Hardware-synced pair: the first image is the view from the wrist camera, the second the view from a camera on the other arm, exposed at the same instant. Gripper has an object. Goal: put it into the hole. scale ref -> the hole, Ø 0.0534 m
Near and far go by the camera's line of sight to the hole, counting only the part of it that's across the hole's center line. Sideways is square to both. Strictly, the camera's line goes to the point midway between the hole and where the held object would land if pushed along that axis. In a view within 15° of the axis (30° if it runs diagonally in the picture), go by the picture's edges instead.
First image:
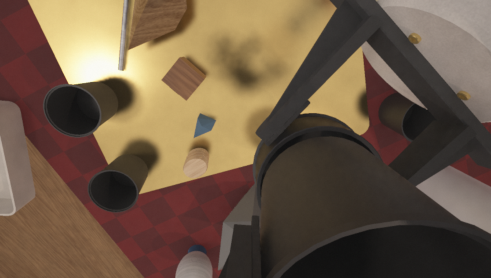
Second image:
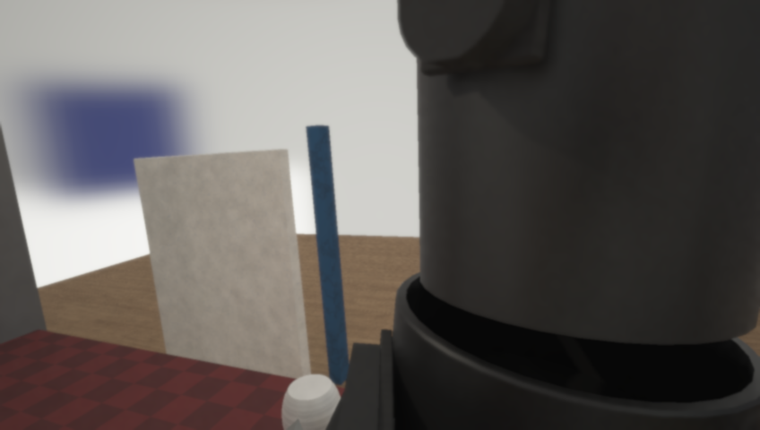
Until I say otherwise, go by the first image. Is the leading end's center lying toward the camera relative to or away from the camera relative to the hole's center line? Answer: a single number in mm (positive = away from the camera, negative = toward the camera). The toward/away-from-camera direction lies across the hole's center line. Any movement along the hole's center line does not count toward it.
-0.9

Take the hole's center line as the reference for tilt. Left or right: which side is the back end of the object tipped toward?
Left

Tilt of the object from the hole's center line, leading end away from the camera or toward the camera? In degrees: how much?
toward, 4 degrees

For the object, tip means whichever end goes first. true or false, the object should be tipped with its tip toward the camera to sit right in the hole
false
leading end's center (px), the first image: (321, 193)
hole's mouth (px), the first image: (320, 189)
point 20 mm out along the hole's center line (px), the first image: (334, 213)
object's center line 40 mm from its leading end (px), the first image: (357, 270)
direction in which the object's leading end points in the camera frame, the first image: [0.03, -0.33, 0.94]
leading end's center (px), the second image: (562, 283)
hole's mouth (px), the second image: (553, 308)
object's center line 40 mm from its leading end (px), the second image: (577, 51)
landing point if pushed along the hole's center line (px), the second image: (558, 308)
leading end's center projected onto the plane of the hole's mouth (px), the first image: (318, 188)

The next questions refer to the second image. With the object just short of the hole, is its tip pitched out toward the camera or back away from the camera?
Out toward the camera

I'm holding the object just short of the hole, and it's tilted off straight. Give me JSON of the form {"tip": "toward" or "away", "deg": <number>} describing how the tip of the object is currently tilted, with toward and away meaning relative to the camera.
{"tip": "toward", "deg": 2}
